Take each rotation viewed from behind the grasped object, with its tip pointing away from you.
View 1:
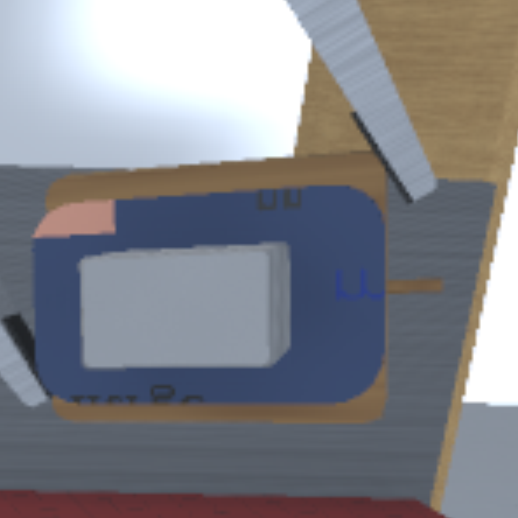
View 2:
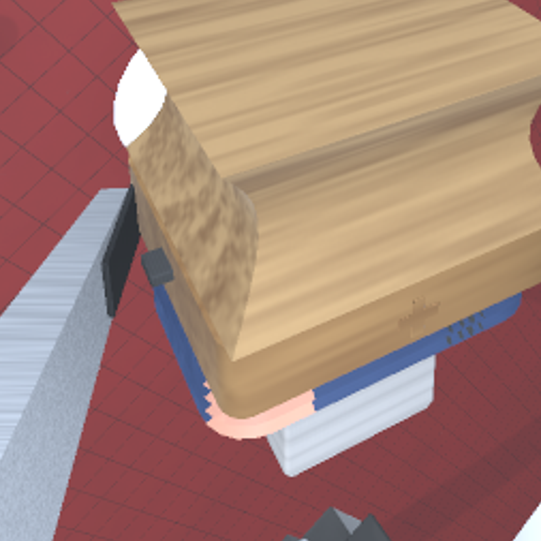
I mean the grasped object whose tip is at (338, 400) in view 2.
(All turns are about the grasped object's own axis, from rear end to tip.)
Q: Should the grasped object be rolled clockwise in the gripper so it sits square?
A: Yes
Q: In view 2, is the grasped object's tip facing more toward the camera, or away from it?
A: Away
